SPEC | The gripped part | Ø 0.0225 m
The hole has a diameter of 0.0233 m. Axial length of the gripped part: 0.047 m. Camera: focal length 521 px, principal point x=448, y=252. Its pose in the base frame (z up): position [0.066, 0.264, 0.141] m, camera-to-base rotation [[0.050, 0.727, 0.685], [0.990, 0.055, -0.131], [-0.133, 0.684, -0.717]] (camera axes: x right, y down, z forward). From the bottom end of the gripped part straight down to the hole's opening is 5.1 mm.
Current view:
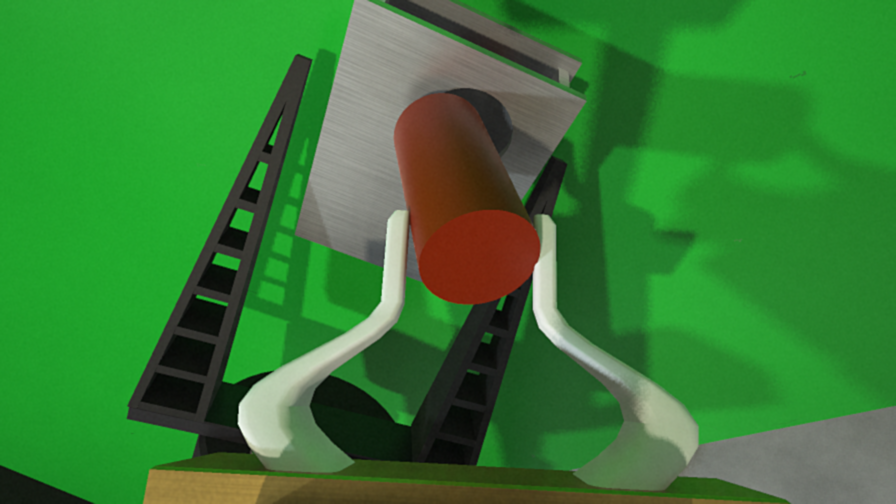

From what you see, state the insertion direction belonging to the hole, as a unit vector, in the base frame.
[0.00, 0.00, -1.00]

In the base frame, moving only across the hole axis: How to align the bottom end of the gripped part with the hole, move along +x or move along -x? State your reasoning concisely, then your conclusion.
Move right ≈ 6.6 mm, along [0.25, 0.97, 0.00]
Move farther from the camera ≈ -0.4 mm, along [0.97, -0.25, 0.00]
x: 6.6 × 0.25 + -0.4 × 0.97 = 1.3 mm
=> +x

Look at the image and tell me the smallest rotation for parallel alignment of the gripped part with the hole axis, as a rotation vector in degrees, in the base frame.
[18, 2, 0]

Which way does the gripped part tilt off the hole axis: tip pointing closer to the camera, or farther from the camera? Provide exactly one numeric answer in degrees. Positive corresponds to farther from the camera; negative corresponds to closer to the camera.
7

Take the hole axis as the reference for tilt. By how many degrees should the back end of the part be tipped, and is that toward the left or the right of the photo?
17°, toward the left.

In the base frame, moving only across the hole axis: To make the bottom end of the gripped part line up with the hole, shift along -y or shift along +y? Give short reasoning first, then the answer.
Move right ≈ 6.6 mm, along [0.25, 0.97, 0.00]
Move farther from the camera ≈ -0.4 mm, along [0.97, -0.25, 0.00]
y: 6.6 × 0.97 + -0.4 × -0.25 = 6.5 mm
=> +y

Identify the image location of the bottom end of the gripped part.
x=438, y=136

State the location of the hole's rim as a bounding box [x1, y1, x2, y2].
[422, 88, 512, 168]

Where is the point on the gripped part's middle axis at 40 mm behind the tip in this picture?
x=471, y=235

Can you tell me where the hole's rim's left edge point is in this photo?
x=422, y=119

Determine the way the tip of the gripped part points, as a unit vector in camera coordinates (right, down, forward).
[-0.17, -0.64, 0.75]

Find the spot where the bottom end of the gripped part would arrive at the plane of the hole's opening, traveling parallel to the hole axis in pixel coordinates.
x=441, y=125
